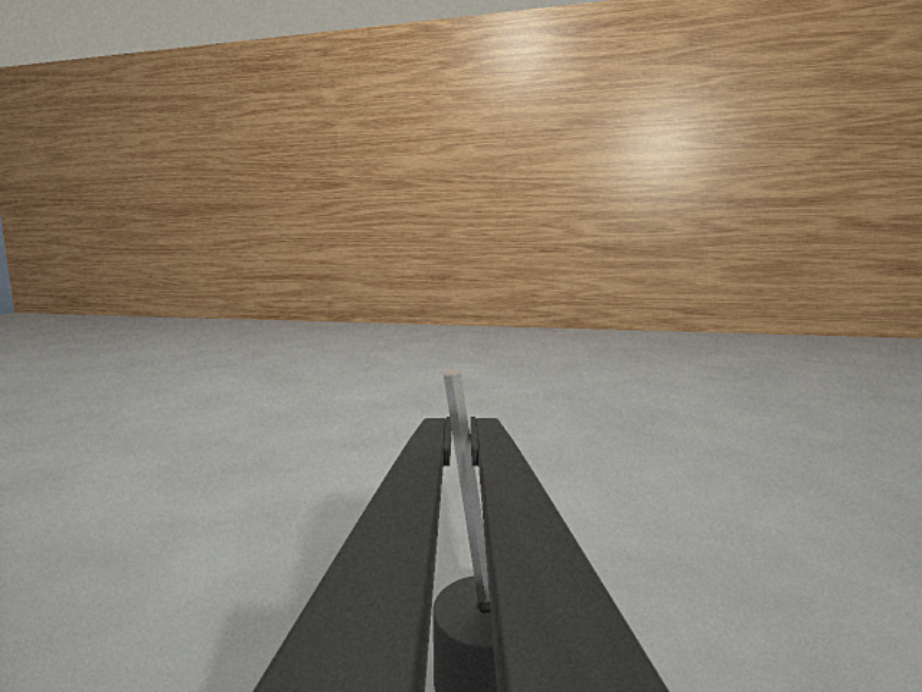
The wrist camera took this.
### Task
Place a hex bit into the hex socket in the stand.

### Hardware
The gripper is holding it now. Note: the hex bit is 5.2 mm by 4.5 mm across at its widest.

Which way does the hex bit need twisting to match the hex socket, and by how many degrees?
Clockwise, 20°
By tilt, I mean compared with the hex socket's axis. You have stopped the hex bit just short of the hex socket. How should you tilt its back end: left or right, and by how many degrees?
Right, 8°
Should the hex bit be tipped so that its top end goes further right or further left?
right
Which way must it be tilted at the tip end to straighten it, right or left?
left
